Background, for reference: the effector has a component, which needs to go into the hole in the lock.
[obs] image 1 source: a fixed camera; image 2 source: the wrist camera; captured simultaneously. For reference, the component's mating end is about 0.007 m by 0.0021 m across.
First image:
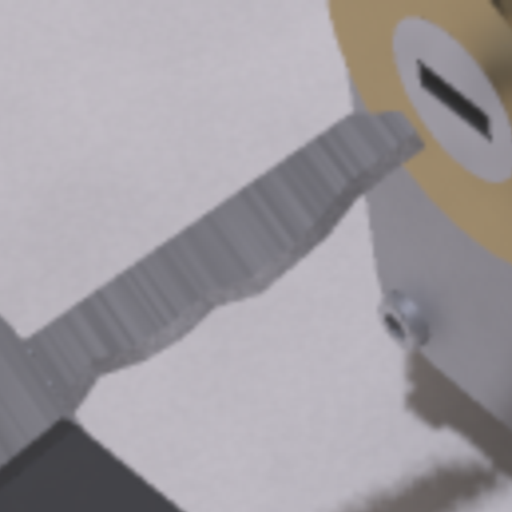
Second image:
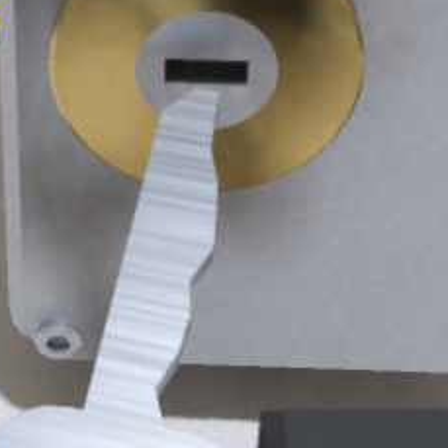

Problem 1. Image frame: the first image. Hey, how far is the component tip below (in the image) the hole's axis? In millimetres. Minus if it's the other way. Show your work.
Tip at (413, 129), hole at (454, 100)
Gap along the axis ≈ 3.8 mm
Pushed straight in, it lands at (455, 101)
Its miss has a component of 1.3 px toward the bottom of the picture
Scale that way ≈ 14.64 px/mm
Offset = 1.3 / 14.64 = 0.1 mm
Final answer: 0.1
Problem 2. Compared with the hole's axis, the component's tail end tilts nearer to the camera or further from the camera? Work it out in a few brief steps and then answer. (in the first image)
If it were straight, the component would be seen about 66° from end-on
It's seen about 86° from end-on
Its tail end leans 86 - 66 = 20° further from the camera, so its tip points nearer to the camera
Final answer: further
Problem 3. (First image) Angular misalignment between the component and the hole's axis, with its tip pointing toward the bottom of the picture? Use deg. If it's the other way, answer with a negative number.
-1
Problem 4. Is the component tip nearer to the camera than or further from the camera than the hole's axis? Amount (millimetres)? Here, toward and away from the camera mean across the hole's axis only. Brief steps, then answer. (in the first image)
The first image: tip at (413, 129), hole at (454, 100)
The second image: tip at (207, 97), hole at (206, 71)
Let g be the gap along the axis, d the offset away from the first image's camera, and s the offset downward in the first image
s ≈ 0.1 mm
In the first image it looks 3.5 mm out along the axis: 0.91 g + 0.42 d = 3.5
In the second image it looks 0.0 mm across the axis (right is positive): -0.69 d + 0.73 s = 0.0
Solving: g = 3.8 mm, d = 0.1 mm
Final answer: 0.1 mm further
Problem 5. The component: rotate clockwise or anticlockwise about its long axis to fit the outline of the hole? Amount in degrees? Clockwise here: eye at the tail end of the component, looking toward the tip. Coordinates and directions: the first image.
0 degrees
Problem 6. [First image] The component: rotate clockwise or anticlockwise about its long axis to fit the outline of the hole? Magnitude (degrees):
0 degrees
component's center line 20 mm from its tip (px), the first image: (178, 293)
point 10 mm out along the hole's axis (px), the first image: (345, 173)
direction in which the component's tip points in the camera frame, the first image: [0.81, -0.58, 0.04]
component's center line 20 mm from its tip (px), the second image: (161, 298)
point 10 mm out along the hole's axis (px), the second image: (210, 140)
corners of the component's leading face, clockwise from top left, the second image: (196, 88), (219, 92), (219, 107), (195, 102)
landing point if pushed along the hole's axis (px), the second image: (206, 72)
